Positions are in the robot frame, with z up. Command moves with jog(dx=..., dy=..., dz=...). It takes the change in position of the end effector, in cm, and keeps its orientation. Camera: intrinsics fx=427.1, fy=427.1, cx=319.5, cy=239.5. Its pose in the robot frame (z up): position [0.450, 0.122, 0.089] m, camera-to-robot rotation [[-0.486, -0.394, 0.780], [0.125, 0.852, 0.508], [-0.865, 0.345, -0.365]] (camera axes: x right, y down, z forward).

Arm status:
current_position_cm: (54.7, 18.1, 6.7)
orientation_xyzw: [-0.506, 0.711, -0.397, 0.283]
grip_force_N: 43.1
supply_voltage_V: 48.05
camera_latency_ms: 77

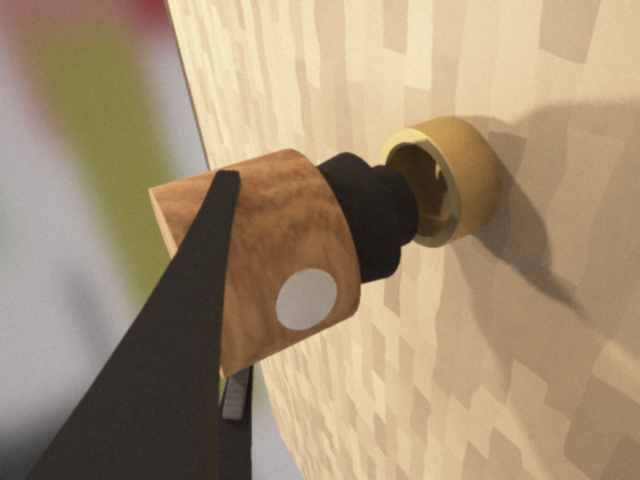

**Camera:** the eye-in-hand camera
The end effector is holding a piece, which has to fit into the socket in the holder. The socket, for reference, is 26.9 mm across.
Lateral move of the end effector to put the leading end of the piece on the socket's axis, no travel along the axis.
jog(dx=-0.5, dy=-0.5, dz=0.0)
